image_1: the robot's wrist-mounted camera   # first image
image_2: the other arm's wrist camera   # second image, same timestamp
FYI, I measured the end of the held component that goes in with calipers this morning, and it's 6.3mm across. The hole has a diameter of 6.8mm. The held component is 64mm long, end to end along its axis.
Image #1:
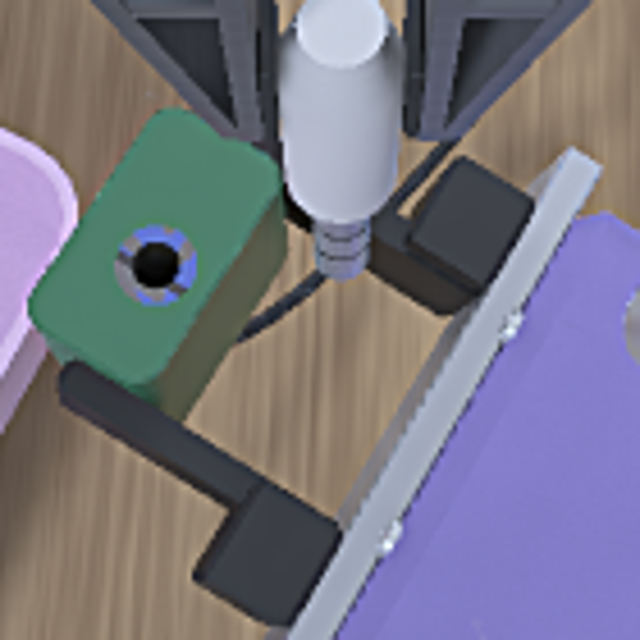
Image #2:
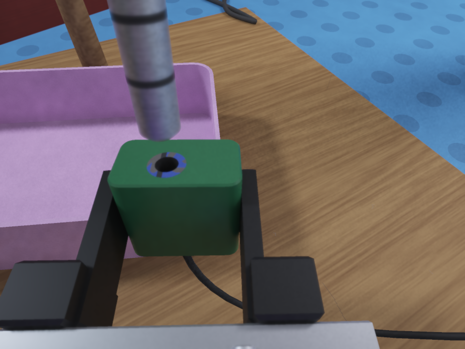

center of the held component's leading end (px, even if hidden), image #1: [341, 256]
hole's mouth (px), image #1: [156, 265]
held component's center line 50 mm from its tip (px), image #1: [341, 93]
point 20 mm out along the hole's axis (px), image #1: [138, 219]
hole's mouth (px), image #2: [166, 164]
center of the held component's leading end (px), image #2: [161, 133]
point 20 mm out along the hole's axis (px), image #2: [155, 101]
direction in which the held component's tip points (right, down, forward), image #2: [-0.02, 0.73, 0.68]
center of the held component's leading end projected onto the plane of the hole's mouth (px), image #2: [180, 238]
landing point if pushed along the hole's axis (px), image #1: [341, 317]
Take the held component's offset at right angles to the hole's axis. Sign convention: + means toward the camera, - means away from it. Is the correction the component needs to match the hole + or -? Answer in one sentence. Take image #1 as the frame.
The correction is -.
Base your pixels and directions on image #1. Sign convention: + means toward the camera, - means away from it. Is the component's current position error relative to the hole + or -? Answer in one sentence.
The error is +.
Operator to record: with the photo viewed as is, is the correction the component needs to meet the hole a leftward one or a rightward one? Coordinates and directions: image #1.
Leftward
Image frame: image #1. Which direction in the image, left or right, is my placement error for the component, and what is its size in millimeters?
Right, 23 mm
